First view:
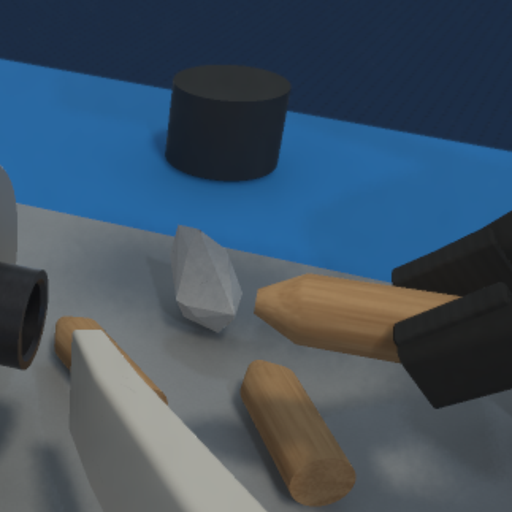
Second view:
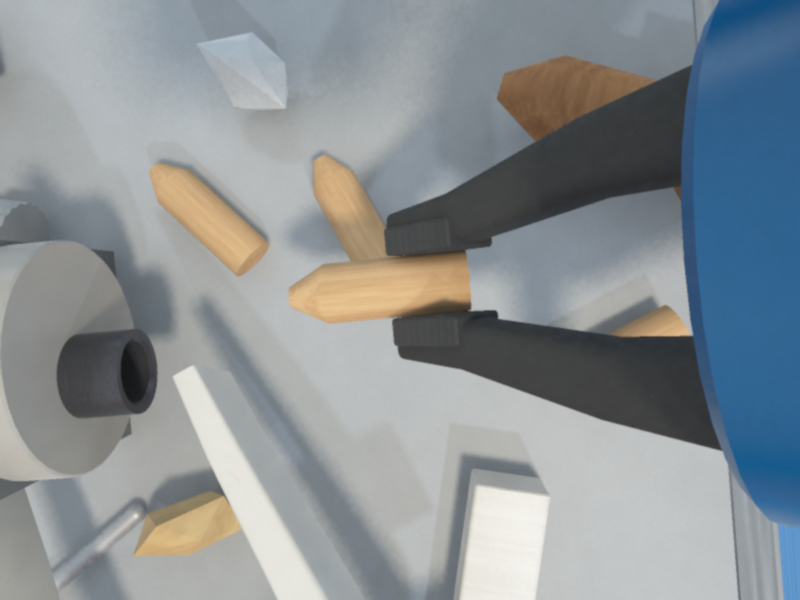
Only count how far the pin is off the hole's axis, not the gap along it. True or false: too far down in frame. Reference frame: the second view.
False

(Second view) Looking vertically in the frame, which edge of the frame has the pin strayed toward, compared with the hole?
The top edge

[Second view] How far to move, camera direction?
5.5 mm away from the camera.

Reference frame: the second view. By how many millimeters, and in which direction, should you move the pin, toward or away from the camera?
5.5 mm away from the camera
